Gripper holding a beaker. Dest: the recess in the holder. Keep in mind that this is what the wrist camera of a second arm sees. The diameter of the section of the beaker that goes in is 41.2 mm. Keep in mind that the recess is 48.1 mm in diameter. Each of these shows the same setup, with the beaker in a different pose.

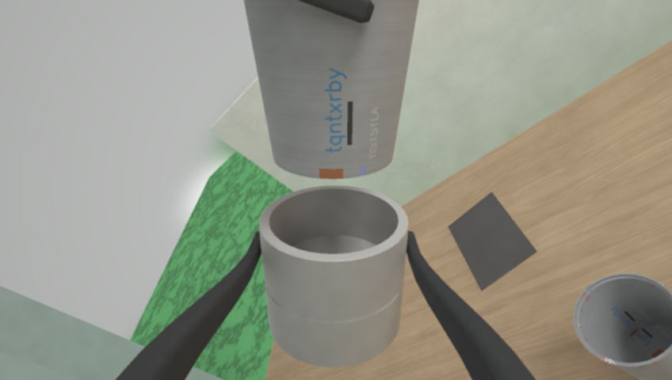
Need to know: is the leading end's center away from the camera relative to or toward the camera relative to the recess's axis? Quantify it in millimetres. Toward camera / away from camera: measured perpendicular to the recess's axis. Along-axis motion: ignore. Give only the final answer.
0.0 mm
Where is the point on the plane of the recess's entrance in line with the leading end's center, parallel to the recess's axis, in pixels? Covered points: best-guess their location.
(334,216)

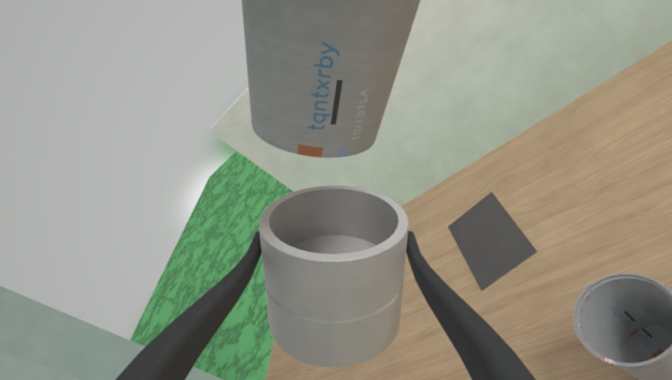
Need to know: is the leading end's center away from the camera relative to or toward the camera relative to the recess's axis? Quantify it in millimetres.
Toward, 1.2 mm
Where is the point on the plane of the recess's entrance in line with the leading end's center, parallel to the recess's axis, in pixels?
(317,218)

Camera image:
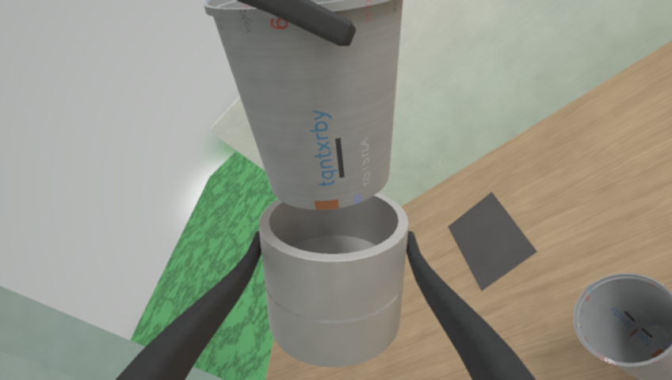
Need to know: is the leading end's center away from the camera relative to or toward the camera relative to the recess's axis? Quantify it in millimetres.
Toward, 2.9 mm
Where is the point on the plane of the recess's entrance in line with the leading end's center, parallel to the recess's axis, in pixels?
(330,220)

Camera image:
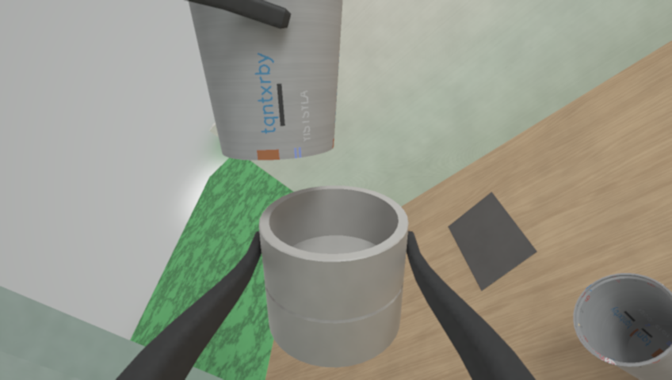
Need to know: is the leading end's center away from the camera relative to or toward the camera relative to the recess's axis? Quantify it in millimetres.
Away, 13.7 mm
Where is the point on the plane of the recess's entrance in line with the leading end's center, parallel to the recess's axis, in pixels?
(282,202)

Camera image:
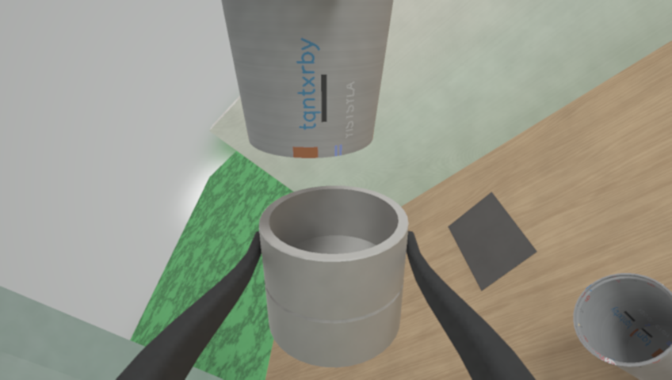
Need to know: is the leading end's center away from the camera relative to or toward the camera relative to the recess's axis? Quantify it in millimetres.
Toward, 1.3 mm
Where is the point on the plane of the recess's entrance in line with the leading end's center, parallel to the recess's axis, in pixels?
(314,219)
